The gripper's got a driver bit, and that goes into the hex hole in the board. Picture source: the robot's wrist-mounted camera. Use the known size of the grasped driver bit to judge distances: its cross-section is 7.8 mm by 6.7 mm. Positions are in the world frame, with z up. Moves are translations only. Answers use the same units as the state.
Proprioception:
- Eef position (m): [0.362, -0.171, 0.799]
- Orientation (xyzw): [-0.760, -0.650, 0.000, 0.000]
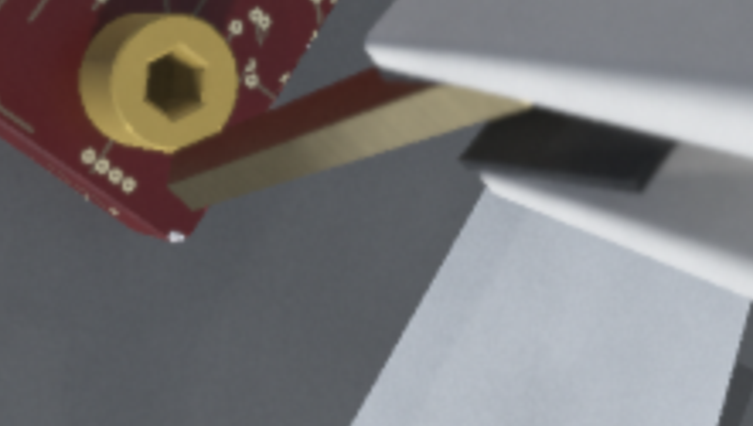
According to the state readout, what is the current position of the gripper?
[0.362, -0.171, 0.799]
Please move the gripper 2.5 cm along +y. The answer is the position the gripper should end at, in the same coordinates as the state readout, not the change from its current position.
[0.362, -0.146, 0.799]
